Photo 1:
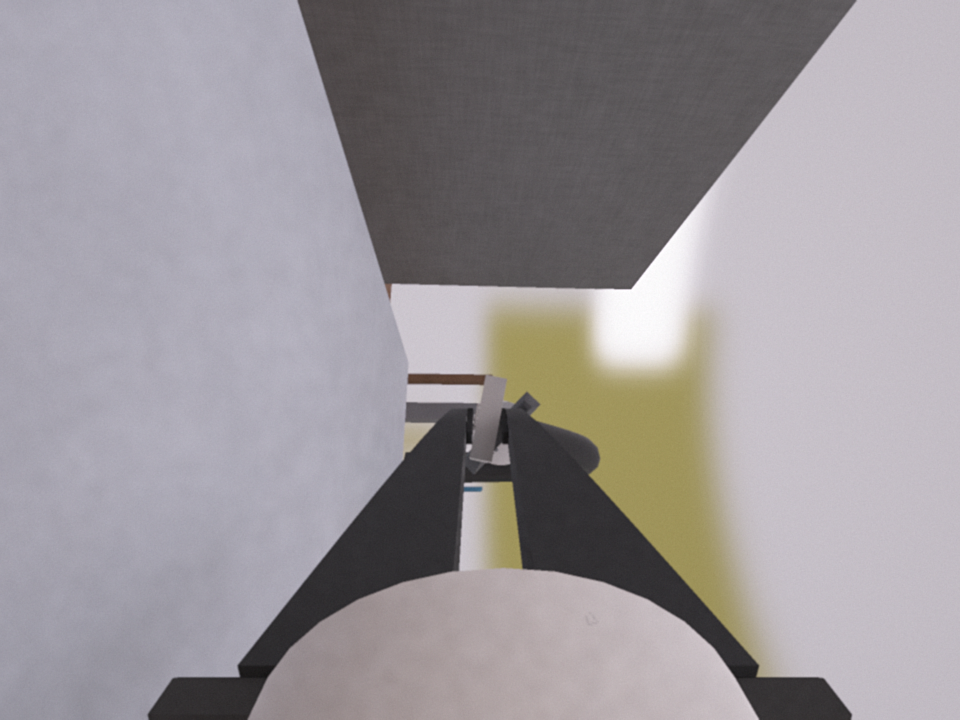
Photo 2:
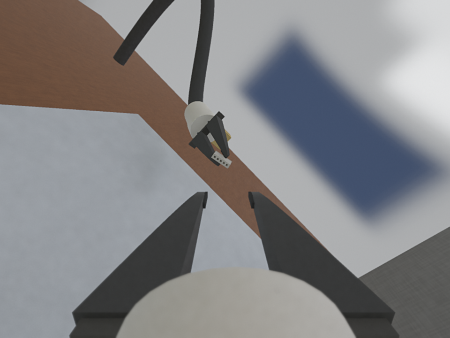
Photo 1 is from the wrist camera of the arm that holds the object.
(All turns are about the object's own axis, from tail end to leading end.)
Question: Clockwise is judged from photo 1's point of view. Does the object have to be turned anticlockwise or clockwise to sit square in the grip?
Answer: Anticlockwise
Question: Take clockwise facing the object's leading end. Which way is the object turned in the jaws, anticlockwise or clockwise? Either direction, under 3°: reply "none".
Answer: Anticlockwise
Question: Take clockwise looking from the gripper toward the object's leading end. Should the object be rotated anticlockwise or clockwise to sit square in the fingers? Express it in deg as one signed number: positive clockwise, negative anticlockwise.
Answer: -11.2
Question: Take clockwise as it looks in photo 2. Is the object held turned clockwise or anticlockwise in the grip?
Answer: Anticlockwise
